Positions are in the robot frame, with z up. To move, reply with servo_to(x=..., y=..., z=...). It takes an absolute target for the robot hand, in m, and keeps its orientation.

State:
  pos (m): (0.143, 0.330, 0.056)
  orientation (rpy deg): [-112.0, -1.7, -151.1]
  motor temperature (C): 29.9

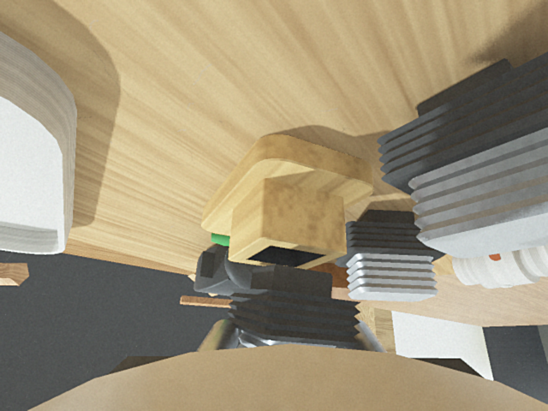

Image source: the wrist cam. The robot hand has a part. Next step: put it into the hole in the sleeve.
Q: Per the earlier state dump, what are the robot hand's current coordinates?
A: (0.143, 0.330, 0.056)
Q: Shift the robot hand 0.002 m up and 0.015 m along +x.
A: servo_to(x=0.158, y=0.330, z=0.058)
